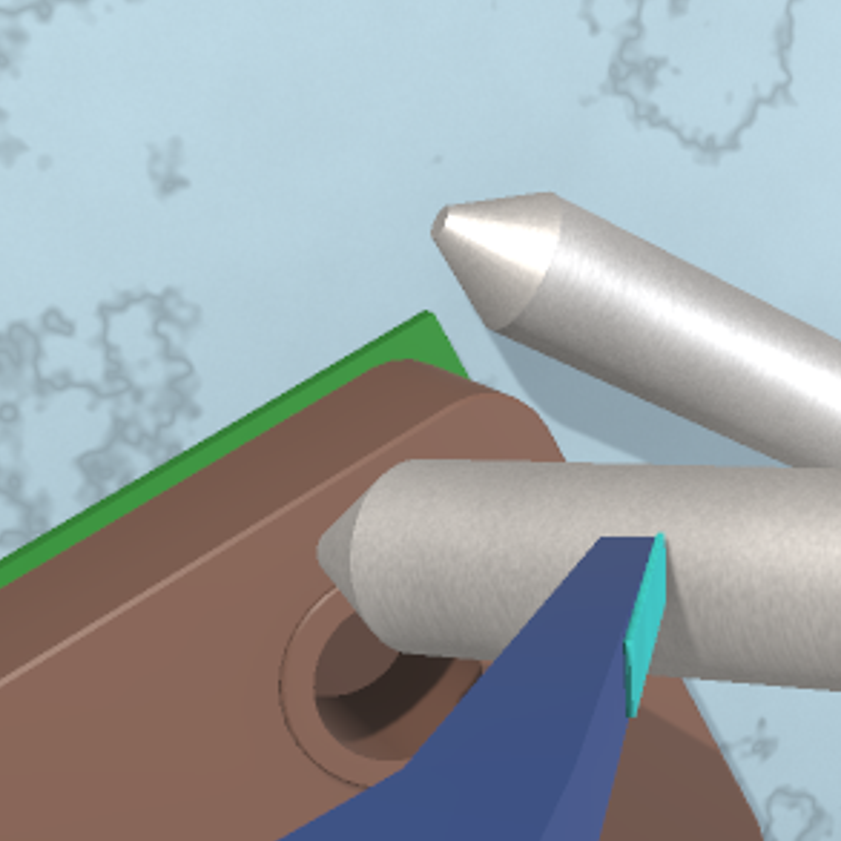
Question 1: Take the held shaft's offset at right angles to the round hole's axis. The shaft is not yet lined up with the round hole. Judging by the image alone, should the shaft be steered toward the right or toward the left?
Toward the right
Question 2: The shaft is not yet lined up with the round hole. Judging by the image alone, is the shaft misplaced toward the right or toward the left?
Toward the left
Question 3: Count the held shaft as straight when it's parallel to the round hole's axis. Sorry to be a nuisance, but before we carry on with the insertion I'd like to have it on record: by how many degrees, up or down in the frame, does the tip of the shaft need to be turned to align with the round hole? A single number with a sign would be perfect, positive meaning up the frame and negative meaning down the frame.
+4.5°
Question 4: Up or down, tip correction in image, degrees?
Up 4.5°
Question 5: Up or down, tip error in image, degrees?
Down 4.5°
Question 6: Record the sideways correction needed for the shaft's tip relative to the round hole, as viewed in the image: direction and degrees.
Right, 30.7°
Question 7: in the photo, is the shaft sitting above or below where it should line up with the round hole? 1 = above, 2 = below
1
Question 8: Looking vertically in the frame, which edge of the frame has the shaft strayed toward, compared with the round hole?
The top edge
